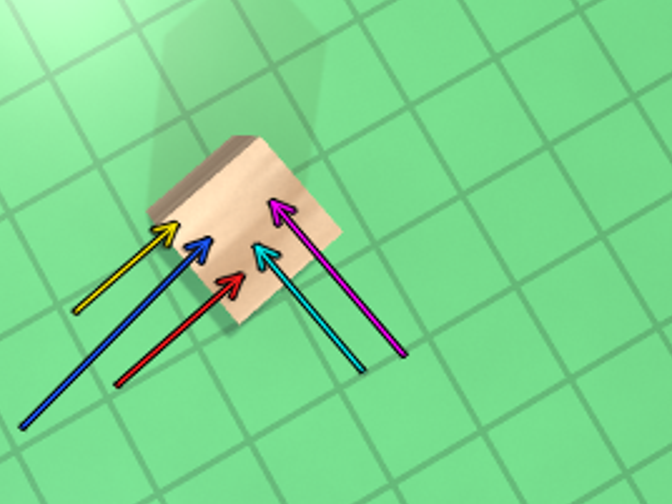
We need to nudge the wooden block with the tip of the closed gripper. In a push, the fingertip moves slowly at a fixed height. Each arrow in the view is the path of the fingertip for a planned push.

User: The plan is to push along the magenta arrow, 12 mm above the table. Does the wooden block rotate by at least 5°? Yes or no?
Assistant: Yes
